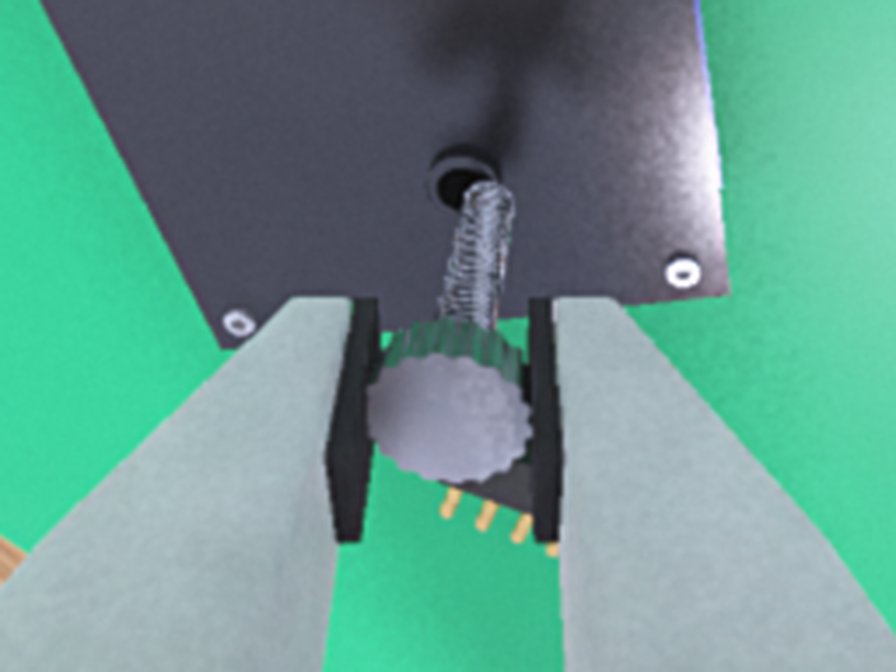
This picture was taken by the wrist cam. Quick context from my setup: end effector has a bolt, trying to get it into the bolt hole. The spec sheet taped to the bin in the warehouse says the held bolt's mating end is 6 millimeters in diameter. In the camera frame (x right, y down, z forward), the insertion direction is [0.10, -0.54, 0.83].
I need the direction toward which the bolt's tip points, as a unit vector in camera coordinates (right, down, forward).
[0.09, -0.47, 0.88]

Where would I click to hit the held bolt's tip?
(489,202)

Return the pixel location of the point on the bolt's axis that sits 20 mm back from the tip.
(469,305)

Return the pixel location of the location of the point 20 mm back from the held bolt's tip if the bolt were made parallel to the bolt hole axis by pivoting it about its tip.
(468,318)

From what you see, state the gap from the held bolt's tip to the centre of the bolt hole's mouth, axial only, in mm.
2.3 mm

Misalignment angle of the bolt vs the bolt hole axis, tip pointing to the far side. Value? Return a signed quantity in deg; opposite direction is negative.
5

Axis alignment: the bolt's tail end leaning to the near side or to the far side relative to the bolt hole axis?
Near side

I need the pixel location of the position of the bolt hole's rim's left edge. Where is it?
(435,185)

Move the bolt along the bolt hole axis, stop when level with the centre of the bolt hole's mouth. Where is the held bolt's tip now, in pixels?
(491,191)

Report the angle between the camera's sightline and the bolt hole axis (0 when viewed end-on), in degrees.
35 degrees

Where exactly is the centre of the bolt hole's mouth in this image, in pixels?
(462,190)

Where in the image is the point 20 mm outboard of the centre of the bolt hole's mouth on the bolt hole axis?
(437,300)
